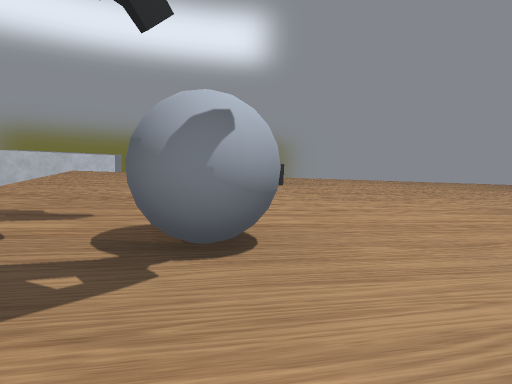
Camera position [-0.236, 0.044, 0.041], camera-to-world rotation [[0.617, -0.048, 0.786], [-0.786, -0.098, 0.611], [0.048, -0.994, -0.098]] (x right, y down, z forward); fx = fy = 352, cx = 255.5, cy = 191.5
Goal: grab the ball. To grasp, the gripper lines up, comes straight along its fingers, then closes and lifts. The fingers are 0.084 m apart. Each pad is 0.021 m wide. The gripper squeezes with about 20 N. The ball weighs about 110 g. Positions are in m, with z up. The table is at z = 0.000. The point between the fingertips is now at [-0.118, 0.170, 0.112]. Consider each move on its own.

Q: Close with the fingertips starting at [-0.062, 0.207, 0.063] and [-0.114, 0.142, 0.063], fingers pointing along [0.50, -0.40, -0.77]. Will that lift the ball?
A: No.

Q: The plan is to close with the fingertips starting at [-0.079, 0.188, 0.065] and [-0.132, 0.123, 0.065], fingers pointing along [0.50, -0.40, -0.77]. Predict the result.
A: It slips out of the fingers as they lift.
